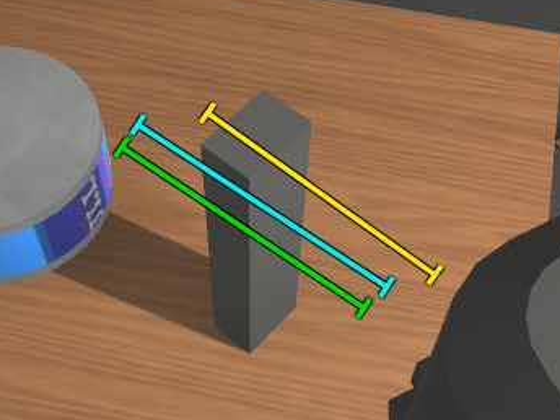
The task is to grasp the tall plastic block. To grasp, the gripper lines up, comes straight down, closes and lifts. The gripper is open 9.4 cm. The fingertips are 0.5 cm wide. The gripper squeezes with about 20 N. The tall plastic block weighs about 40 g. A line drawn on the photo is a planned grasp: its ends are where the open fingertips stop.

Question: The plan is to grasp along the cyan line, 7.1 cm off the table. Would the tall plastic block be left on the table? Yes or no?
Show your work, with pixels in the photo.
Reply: Open fingertips: [137, 124] and [386, 286]
Way in: clear.
The fingers overlap it by 3.2 cm from their tips.
Width at the pads: 1.7 cm
Once gripped, the pads press on it head-on.
Weight: about 40 g
Center of mass: [255, 239], 0.0 cm horizontally from the middle of where it's gripped
The pads can hold that.
Answer: No
